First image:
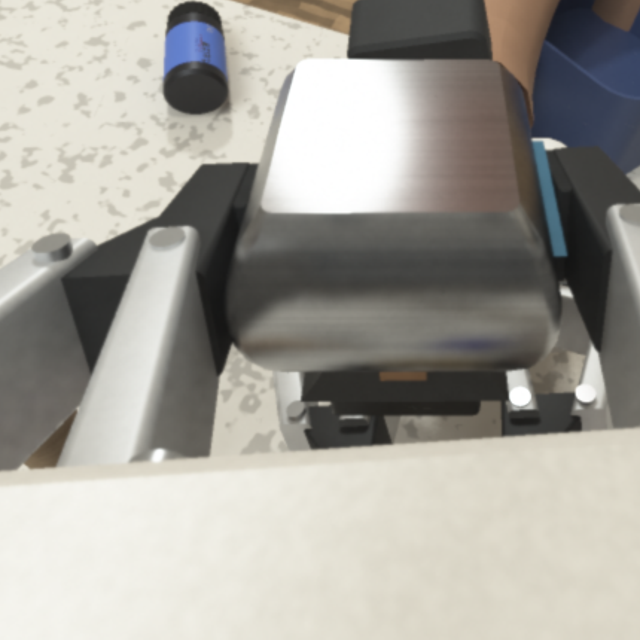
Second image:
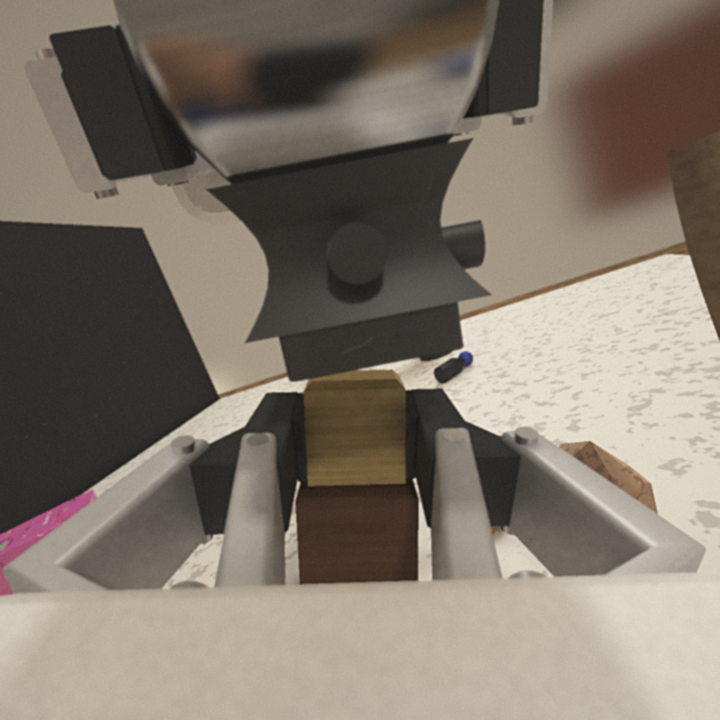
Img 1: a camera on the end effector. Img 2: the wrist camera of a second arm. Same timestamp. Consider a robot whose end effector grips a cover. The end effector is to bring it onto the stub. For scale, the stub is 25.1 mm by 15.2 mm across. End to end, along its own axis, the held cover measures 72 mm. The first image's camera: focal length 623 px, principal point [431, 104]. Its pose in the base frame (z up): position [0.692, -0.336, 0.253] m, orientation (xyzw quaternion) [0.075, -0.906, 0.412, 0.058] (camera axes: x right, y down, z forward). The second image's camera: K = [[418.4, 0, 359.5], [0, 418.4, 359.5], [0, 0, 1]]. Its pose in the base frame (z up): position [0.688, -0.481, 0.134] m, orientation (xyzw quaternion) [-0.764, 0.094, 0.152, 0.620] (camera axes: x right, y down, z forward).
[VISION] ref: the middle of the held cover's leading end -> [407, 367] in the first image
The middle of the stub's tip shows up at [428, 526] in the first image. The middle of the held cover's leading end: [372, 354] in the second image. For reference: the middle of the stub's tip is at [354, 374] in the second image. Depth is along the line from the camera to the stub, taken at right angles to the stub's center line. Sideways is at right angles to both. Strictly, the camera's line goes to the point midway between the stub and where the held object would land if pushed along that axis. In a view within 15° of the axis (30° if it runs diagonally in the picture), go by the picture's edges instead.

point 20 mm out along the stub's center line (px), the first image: [409, 491]
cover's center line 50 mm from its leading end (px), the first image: [399, 220]
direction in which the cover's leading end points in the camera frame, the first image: [0.00, 0.77, 0.64]
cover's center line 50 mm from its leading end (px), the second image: [319, 69]
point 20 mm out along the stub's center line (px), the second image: [352, 297]
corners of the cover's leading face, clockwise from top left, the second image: [299, 358], [438, 331], [466, 349], [287, 384]
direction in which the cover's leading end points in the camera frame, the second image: [0.19, 0.96, 0.21]
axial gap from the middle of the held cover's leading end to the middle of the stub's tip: 10.4 mm
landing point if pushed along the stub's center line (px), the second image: [373, 405]
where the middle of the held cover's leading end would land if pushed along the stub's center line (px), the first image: [416, 389]
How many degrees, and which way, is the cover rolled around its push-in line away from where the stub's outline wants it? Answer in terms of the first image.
2° counterclockwise.
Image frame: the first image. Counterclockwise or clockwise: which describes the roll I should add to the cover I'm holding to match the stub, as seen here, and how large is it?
Clockwise, 2°.
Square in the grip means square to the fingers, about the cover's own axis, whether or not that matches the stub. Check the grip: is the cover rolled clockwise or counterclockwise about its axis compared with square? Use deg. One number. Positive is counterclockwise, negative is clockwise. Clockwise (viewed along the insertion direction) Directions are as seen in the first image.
-3
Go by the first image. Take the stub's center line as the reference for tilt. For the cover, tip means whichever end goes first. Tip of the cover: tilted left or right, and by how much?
Left by 9°
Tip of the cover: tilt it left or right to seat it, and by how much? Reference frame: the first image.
Right by 9°
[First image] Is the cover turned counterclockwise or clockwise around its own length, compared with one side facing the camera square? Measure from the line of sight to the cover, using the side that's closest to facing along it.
clockwise
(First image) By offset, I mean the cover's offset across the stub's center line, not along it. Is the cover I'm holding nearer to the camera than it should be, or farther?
It's farther than it should be.
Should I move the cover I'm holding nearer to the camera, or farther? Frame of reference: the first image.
I should move it nearer.
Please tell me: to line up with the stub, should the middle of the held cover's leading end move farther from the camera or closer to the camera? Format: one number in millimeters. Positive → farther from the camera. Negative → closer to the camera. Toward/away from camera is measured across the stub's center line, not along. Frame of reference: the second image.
27.2
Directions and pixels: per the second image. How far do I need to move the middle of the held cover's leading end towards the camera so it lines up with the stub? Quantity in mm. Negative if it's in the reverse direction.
-27.2
